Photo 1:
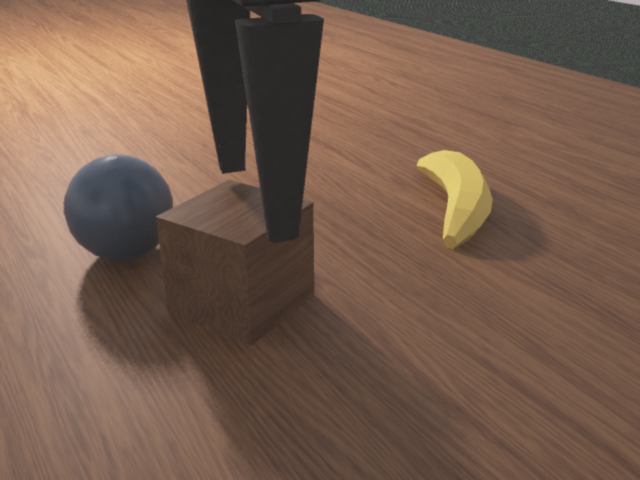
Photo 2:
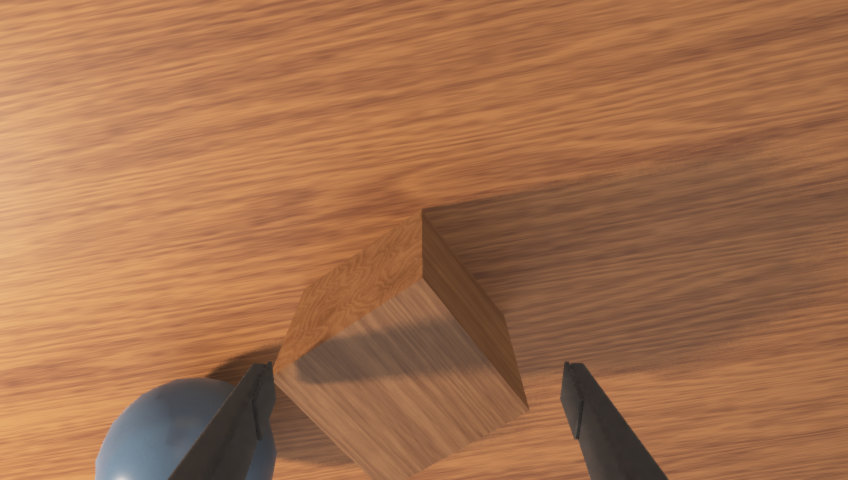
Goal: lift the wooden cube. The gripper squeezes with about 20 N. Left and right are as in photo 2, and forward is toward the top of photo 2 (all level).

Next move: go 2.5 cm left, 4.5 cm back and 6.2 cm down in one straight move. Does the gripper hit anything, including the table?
Yes.
